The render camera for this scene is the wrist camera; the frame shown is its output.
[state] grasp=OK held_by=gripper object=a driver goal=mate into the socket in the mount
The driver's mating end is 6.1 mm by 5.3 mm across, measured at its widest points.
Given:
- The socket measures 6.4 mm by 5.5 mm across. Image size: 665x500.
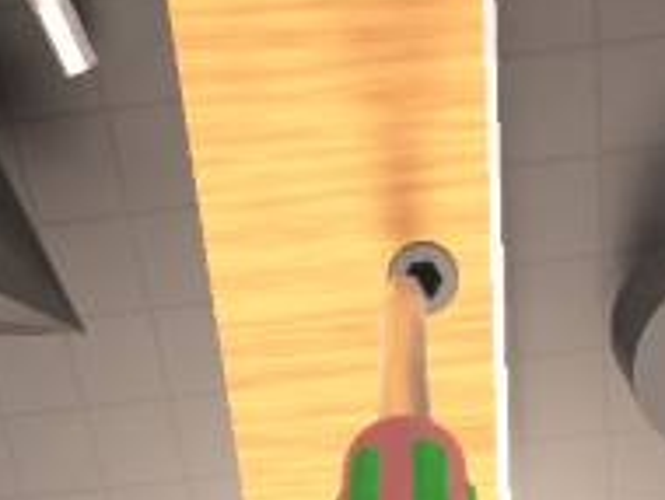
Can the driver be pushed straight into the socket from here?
No. Tilt the driver's back end 2.5° toward the top of the picture, pivoting on its tip. Roll it 4.1° counterclockwise, as seen from its back end. Shift the driver 2.8 mm right. Then push it straight in.

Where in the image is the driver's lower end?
(404, 293)

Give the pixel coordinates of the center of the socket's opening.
(422, 280)

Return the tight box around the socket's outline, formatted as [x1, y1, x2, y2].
[402, 260, 442, 300]

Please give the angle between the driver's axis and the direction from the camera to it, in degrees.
15.6

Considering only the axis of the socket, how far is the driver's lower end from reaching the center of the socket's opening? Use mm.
Unclear from nearly end-on: probably 2 to 23 mm. A look from the side would help.

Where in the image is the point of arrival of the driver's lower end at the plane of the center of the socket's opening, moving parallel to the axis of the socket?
(404, 282)
